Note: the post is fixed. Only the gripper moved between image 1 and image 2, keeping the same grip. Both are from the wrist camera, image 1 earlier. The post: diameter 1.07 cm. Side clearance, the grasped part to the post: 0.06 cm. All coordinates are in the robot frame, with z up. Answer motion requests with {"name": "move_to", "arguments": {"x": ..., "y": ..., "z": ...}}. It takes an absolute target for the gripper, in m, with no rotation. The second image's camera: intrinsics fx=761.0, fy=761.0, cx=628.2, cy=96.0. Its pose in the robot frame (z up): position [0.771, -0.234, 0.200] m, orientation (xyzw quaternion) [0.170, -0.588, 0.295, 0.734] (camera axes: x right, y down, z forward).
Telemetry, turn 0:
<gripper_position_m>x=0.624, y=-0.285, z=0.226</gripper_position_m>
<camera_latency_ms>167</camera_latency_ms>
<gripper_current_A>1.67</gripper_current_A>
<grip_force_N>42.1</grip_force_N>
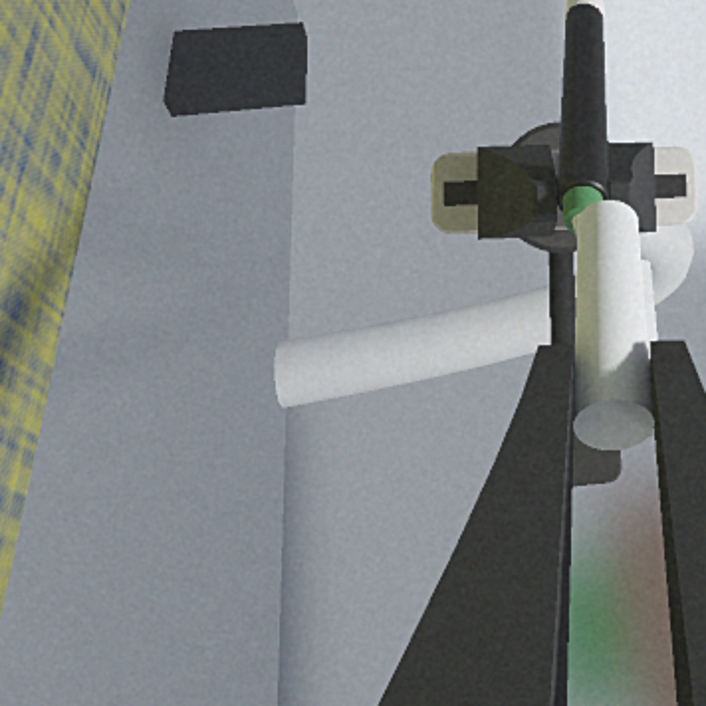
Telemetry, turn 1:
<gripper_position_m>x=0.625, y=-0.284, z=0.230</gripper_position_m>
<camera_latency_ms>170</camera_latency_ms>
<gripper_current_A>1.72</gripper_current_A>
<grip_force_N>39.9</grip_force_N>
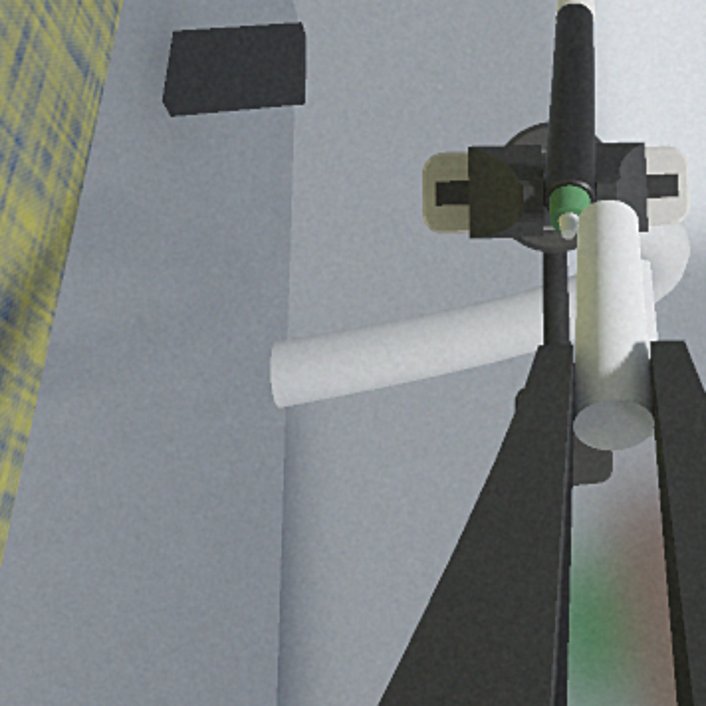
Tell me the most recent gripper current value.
1.72 A

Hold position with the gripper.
{"name": "move_to", "arguments": {"x": 0.625, "y": -0.284, "z": 0.230}}

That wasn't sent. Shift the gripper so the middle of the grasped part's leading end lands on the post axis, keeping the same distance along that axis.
{"name": "move_to", "arguments": {"x": 0.618, "y": -0.284, "z": 0.221}}
